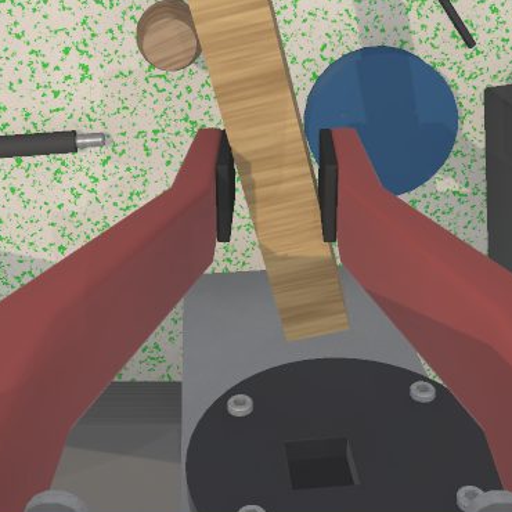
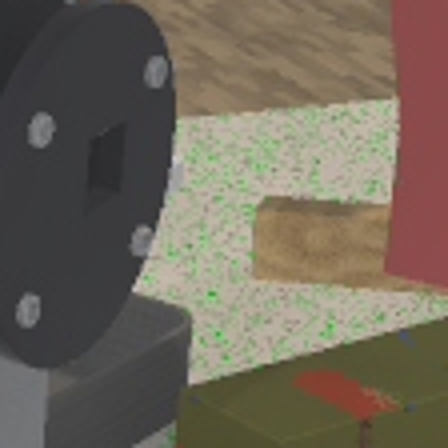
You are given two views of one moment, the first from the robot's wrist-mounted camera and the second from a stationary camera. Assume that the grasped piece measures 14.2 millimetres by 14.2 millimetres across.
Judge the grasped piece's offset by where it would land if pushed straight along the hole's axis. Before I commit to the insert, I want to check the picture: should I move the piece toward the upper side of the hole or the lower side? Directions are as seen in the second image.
Move it toward the upper side in the picture.

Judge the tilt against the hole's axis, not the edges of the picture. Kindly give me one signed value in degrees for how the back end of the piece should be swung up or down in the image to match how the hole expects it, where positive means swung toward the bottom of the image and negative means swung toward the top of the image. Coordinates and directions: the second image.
+9°

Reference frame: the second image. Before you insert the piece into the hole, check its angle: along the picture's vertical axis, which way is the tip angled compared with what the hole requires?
Down

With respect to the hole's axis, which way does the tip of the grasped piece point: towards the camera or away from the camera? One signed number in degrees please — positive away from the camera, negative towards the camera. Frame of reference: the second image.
-11

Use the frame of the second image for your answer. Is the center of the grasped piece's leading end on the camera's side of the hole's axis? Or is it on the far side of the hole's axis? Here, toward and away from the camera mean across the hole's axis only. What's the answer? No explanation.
far side

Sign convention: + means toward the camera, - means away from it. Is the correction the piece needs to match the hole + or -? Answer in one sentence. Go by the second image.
The correction is +.

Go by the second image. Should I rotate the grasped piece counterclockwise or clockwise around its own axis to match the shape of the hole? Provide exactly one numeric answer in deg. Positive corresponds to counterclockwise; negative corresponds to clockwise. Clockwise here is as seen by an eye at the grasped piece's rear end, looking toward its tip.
6
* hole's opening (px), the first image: x=321, y=461
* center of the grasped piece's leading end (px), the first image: x=316, y=315
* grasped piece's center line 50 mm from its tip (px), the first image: x=264, y=123
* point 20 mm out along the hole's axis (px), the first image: x=322, y=390
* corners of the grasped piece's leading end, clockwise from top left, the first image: x=285, y=303, x=343, y=291, x=349, y=329, x=287, y=341
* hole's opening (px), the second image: x=106, y=167
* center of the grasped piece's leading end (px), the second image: x=259, y=236
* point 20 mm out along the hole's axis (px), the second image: x=193, y=188
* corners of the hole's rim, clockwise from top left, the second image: x=90, y=140, x=127, y=121, x=121, y=192, x=85, y=213
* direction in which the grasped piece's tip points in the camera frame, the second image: [-0.98, -0.09, 0.15]
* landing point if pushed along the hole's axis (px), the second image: x=104, y=197
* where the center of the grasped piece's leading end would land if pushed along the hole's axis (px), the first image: x=314, y=442
